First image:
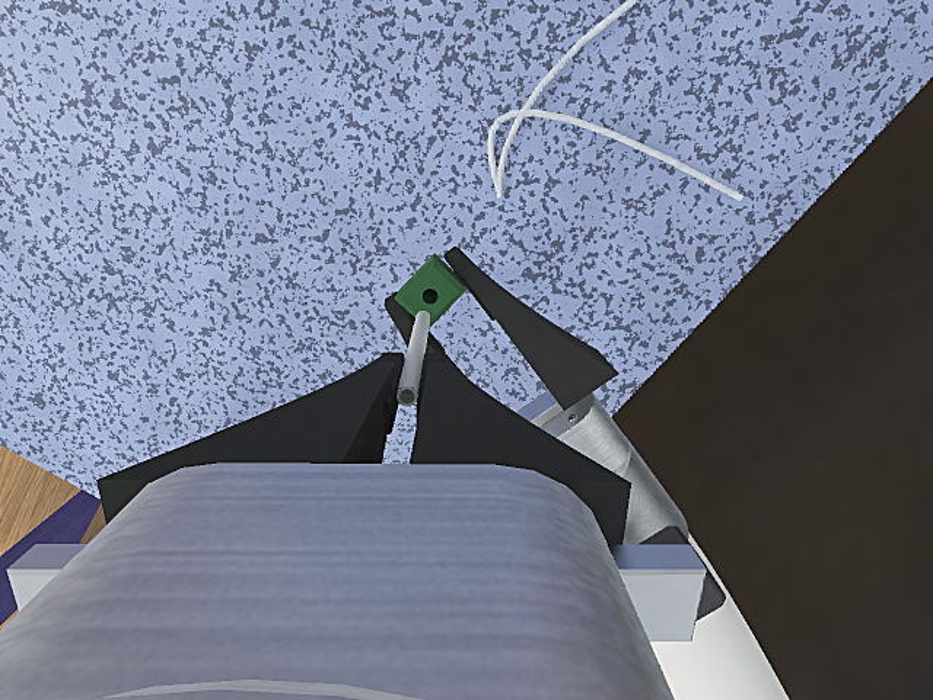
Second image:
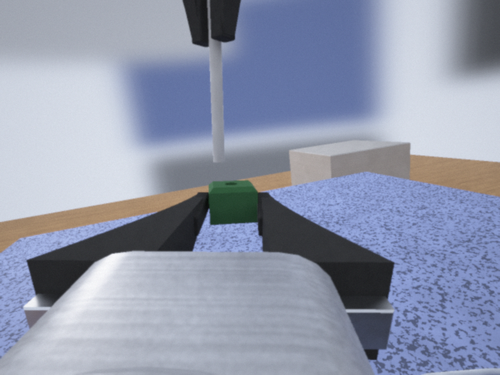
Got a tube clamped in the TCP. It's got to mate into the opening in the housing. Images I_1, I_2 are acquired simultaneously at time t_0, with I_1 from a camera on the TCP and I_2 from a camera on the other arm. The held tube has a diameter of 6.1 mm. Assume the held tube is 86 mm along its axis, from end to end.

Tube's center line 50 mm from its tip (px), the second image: [215, 60]
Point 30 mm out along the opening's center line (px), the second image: [229, 128]
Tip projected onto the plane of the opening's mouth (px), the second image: [219, 185]
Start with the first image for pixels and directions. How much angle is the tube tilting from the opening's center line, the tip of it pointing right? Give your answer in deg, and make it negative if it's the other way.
0
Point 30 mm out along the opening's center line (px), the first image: [427, 312]
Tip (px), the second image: [219, 161]
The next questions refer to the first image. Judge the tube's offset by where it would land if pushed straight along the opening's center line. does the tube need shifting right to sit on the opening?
yes
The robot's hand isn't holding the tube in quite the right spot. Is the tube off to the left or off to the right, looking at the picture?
It's off to the left.
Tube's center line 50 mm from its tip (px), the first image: [415, 354]
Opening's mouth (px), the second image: [231, 183]
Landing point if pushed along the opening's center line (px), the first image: [424, 310]
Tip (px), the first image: [423, 317]
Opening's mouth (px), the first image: [430, 296]
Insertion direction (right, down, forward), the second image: [0.01, 0.97, 0.24]
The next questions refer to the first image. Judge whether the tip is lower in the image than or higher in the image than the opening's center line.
Lower
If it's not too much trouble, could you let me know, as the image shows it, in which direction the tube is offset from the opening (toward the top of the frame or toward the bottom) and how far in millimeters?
Toward the bottom of the frame, 6.4 mm
